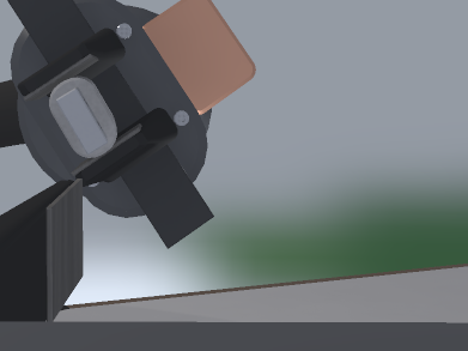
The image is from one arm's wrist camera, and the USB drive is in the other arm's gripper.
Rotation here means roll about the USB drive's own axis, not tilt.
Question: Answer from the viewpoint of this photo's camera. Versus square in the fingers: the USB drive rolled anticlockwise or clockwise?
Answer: clockwise
